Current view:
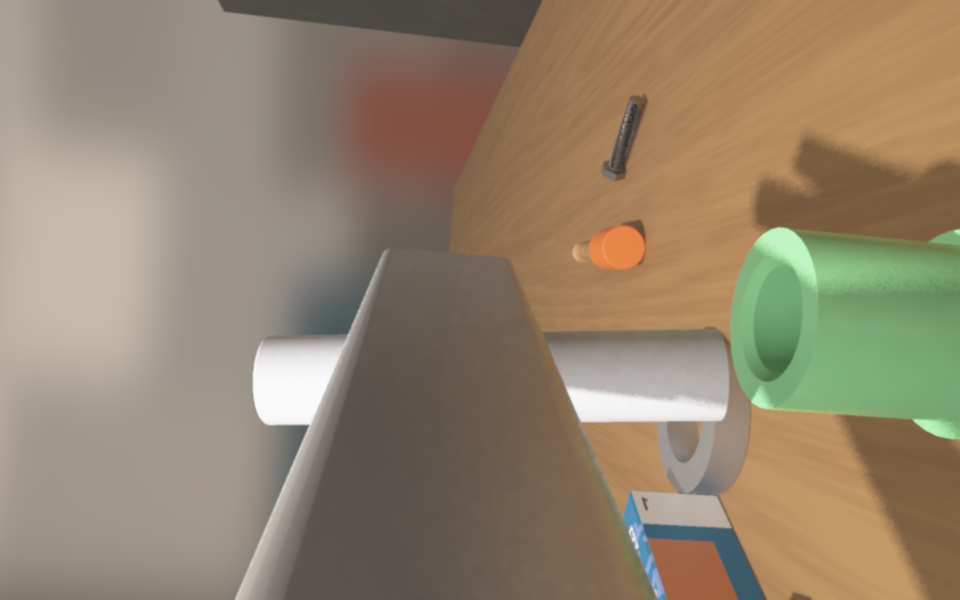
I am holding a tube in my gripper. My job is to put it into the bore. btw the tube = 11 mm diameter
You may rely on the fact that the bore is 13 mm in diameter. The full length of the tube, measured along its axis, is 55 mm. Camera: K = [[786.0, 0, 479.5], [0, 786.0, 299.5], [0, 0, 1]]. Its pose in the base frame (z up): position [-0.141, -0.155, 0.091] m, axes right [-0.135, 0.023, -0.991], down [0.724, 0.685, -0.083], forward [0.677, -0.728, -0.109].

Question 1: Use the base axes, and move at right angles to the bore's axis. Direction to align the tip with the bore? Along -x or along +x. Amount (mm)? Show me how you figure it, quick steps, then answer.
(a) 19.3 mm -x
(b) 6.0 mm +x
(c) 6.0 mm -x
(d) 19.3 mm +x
Move toward the bottom of the picture ≈ -7.3 mm, along [0.71, 0.70, 0.00]
Move to the far side ≈ -1.2 mm, along [0.70, -0.71, 0.00]
x: -7.3 × 0.71 + -1.2 × 0.7 = -6.0 mm
Answer: c
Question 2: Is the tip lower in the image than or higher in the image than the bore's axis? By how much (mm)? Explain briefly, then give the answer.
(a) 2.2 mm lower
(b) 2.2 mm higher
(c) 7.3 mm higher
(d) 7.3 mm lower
Tip at [717, 374], bore at [769, 317]
Gap along the axis ≈ 5.5 mm
Pushed straight in, it lands at [760, 377]
Its miss has a component of 60.3 px toward the bottom of the picture
Scale that way ≈ 8.29 px/mm
Offset = 60.3 / 8.29 = 7.3 mm
Answer: d
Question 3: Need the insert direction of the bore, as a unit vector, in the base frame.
[0.00, 0.00, -1.00]
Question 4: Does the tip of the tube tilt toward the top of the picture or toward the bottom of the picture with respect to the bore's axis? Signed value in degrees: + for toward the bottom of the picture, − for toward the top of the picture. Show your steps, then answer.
Tip at [717, 374]
50 mm back along its center line: [308, 379]
If it were straight, that would be at [295, 342]
The difference has a component of 40.3 px toward the bottom of the picture
At about 8.44 px/mm, that's 40.3 / 8.44 = 4.8 mm
Its back end leans asin(4.8 / 50) = 6° that way, so its tip points toward the top of the picture
Answer: -6
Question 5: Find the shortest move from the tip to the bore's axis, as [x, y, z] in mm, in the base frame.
[-6.0, -4.3, 0.0]
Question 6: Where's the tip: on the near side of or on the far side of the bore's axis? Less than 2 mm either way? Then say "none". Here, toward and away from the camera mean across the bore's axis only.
none
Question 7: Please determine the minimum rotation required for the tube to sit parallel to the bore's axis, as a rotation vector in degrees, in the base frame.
[-3, -11, 0]
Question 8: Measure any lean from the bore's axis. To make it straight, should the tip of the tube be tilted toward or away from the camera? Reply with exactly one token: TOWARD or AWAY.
AWAY
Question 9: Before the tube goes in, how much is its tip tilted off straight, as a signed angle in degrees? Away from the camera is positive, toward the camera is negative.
-10°
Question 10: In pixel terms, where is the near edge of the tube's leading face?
[729, 378]
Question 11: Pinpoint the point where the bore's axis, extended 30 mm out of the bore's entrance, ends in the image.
[523, 297]
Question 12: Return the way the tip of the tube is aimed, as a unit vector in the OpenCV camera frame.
[1.00, -0.02, -0.06]
